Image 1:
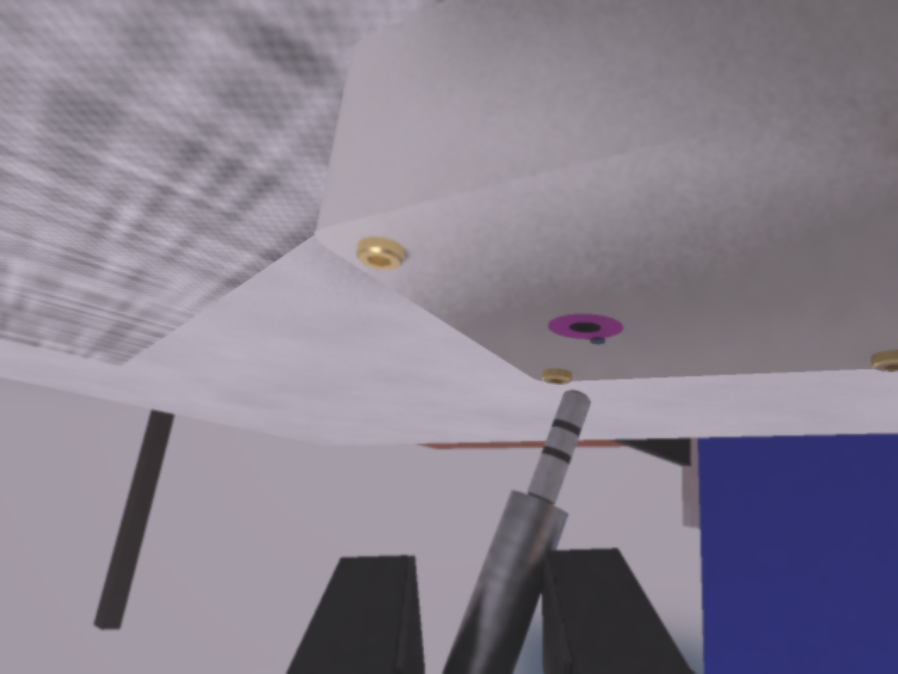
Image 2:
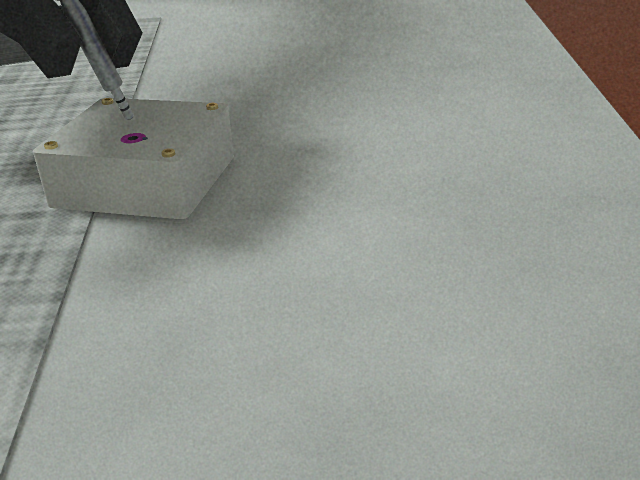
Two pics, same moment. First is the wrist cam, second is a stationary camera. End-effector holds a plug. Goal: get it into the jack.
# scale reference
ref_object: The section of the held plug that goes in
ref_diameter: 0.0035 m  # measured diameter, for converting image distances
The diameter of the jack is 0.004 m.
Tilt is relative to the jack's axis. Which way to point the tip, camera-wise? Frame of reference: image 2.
Toward the camera.
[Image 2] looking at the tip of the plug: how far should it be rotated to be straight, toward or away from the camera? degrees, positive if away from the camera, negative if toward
-8°
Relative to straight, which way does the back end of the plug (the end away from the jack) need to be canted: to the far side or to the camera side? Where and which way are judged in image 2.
Far side
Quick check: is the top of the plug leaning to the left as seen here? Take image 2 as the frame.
Yes.
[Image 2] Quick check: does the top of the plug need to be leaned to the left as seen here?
No.
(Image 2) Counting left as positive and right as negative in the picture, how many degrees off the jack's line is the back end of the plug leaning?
15°
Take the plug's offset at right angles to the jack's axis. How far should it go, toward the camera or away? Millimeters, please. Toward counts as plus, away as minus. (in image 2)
-1.1 mm
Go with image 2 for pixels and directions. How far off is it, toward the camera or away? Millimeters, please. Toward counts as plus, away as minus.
+1.1 mm
